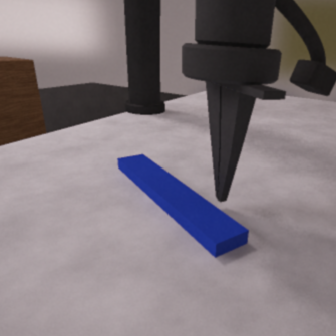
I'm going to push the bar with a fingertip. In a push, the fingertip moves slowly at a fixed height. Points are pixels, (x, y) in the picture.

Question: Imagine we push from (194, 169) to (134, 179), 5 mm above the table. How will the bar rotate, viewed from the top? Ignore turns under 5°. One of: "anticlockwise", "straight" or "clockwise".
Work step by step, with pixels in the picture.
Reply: In the picture, it goes mostly left.
The center of mass is at (169, 192).
The push's line passes above the center of mass.
Pushing left, above the center of mass, turns it counterclockwise.
Answer: anticlockwise
